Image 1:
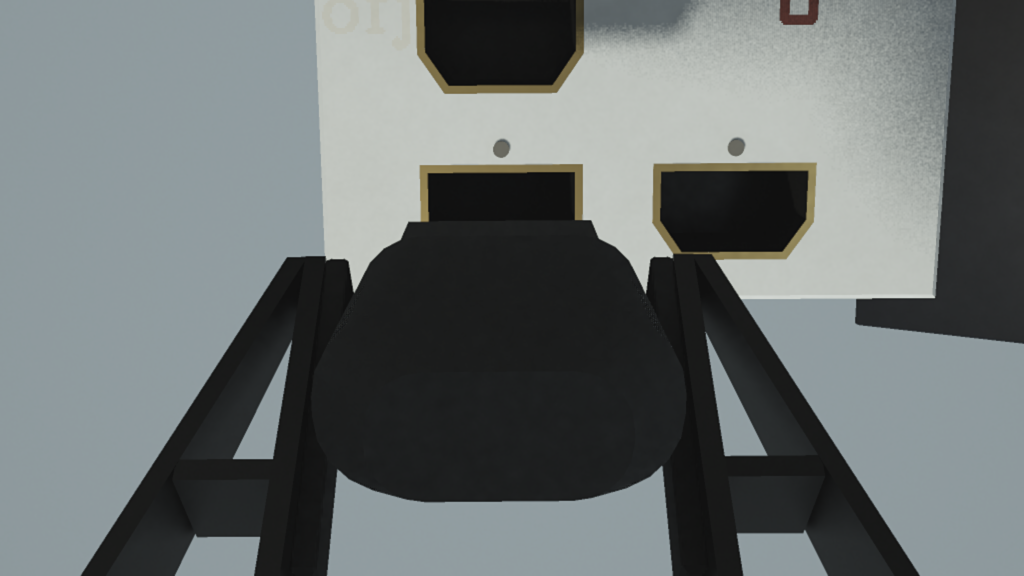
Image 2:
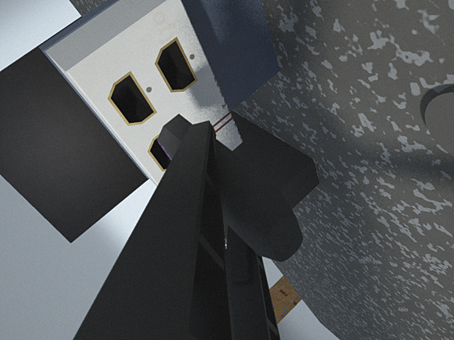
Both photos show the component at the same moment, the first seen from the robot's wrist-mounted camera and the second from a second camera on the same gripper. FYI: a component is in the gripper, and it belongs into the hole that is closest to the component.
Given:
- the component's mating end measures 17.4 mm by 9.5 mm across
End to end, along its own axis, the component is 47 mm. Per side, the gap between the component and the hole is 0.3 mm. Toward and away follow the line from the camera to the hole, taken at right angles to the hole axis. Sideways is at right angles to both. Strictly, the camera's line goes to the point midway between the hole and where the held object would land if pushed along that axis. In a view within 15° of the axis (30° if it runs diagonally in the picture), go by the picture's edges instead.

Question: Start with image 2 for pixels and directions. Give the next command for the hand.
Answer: It's lined up and straight, so push it straight in.

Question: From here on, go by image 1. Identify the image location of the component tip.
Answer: [500, 269]

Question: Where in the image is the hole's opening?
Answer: [501, 213]

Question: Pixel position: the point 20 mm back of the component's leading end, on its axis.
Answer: [499, 321]

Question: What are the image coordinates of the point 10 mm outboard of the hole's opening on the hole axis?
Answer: [501, 227]

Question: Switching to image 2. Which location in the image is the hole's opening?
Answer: [131, 102]

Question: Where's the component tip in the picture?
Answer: [178, 143]

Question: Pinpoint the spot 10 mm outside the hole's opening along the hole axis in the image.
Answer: [143, 113]

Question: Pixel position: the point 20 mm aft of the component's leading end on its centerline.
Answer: [216, 177]

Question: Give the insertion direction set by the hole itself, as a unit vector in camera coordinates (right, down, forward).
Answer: [-0.59, -0.48, 0.65]

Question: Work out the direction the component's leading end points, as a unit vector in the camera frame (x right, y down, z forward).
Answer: [-0.59, -0.49, 0.64]

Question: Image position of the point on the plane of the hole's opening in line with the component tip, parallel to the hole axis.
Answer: [131, 102]

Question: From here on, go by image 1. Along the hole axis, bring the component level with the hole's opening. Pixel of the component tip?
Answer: [502, 214]
